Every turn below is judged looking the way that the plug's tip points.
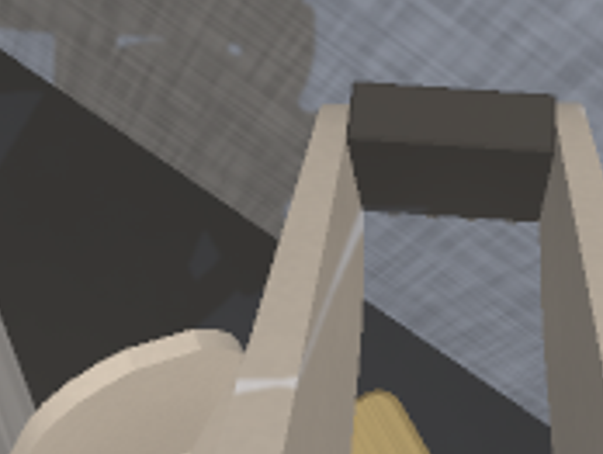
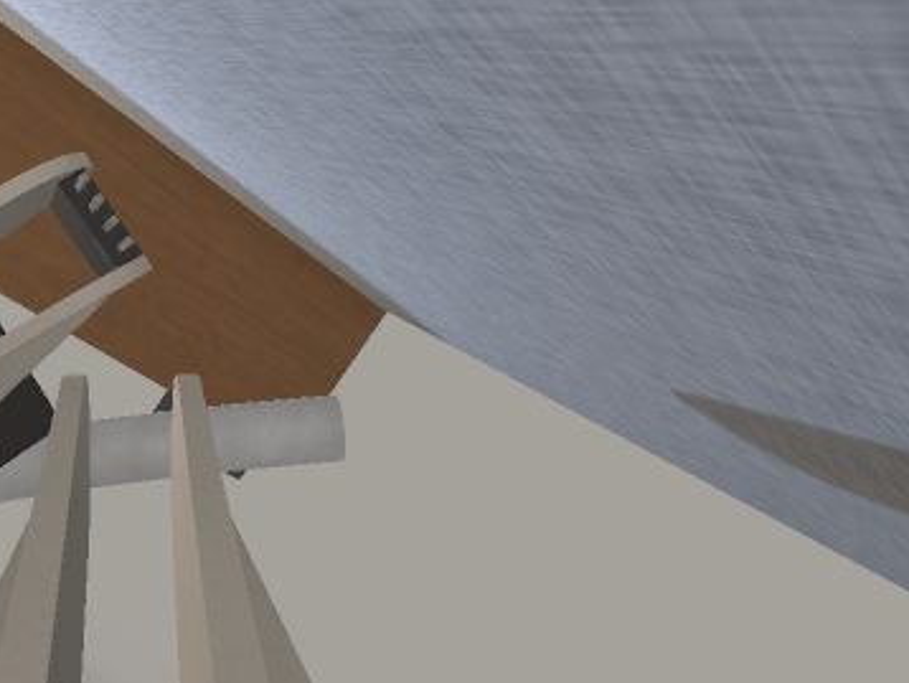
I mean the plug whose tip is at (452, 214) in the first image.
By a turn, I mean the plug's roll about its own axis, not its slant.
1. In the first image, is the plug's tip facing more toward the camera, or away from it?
away

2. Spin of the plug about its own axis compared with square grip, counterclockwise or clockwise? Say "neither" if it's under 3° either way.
clockwise

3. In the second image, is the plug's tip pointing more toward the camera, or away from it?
toward

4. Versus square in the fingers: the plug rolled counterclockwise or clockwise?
clockwise
